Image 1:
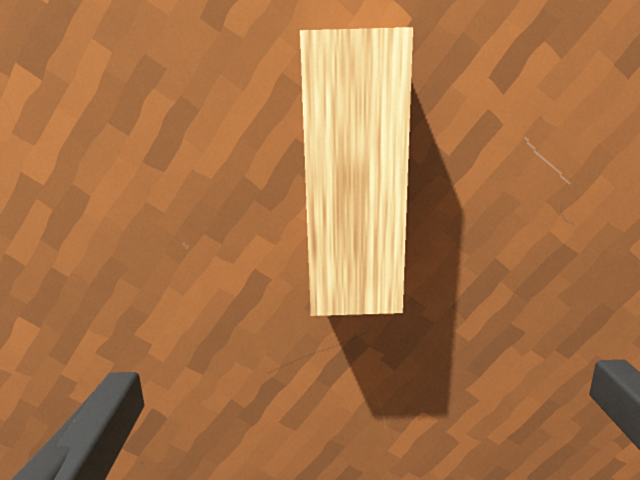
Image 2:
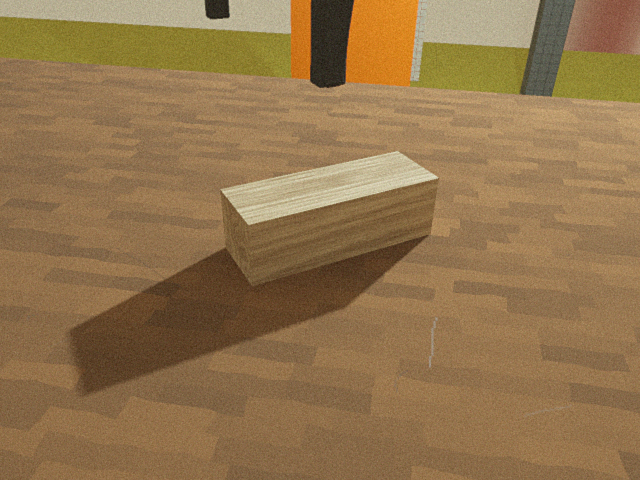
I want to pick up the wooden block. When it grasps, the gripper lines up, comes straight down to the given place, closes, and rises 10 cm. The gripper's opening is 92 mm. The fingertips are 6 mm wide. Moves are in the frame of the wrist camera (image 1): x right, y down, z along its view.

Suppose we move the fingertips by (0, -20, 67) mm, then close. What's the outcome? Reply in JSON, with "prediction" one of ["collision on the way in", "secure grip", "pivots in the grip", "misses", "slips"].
{"prediction": "secure grip"}

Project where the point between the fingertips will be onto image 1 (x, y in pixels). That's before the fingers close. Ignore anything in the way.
(348, 266)

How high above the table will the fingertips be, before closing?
19 mm

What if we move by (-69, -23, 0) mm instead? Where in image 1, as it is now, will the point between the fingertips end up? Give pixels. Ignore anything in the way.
(29, 272)

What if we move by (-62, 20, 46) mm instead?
(150, 400)
